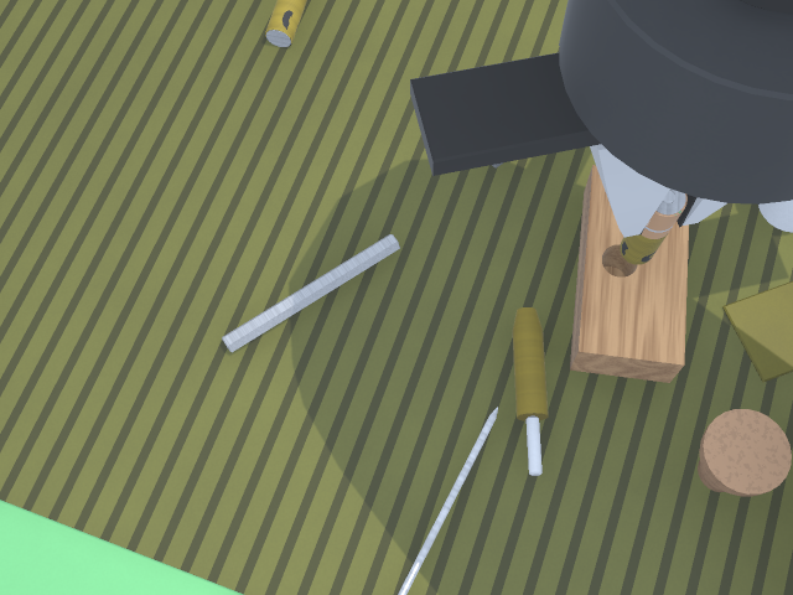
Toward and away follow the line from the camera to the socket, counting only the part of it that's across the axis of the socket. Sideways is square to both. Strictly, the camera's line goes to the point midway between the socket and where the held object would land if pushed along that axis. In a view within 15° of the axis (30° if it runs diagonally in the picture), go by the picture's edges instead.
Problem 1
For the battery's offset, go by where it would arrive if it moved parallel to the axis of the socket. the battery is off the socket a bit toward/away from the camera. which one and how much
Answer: away, 2.5 mm
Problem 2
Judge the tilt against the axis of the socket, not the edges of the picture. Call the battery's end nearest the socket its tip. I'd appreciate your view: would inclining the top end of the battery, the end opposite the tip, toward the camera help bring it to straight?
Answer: No
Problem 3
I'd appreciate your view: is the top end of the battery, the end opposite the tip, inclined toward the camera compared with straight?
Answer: Yes
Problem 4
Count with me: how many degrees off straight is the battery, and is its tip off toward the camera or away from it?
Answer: 7 degrees, away from the camera.
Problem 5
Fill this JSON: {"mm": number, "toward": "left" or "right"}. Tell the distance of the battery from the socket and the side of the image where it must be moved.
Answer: {"mm": 3.1, "toward": "left"}
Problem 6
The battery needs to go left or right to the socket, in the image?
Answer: Left
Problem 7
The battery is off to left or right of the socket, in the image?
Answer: Right
